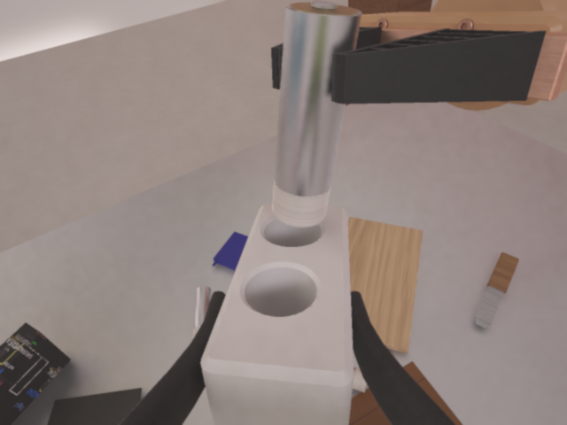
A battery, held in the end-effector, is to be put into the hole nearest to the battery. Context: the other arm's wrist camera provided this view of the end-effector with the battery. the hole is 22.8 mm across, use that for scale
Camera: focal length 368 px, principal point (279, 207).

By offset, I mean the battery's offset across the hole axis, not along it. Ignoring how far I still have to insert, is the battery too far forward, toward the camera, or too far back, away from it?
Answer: It's too far back.
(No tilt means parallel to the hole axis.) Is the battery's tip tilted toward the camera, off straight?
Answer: No.
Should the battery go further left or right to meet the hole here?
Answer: left
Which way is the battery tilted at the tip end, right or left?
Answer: Left
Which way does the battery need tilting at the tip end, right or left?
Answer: Right
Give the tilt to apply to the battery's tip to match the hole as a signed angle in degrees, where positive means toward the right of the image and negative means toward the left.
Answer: +6°
